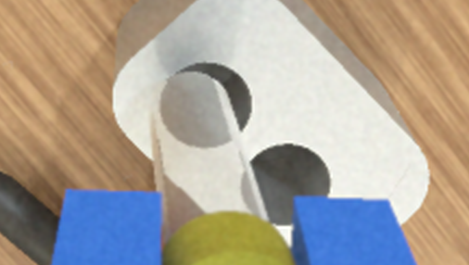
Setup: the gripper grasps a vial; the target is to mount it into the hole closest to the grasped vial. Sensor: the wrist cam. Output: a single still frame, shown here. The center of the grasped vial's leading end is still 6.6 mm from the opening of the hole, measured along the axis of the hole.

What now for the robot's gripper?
Tilt the vial's rear end 3° left, pivoting on its leading end. Shift the vial 3.1 mm right and 2.9 mm farther from the camera. Then guide it straight in.
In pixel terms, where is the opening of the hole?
(205, 105)
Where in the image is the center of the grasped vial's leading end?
(188, 108)
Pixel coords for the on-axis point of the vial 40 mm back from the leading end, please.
(216, 231)
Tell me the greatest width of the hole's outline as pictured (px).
93 px
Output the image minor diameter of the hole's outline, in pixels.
85 px
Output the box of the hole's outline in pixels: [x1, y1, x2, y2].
[159, 62, 252, 148]
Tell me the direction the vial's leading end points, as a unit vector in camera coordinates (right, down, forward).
[-0.07, -0.25, 0.97]
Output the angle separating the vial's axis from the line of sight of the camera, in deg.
25°
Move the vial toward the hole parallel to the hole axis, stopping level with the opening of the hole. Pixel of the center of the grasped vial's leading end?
(186, 93)
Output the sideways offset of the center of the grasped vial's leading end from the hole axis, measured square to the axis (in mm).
4.3 mm
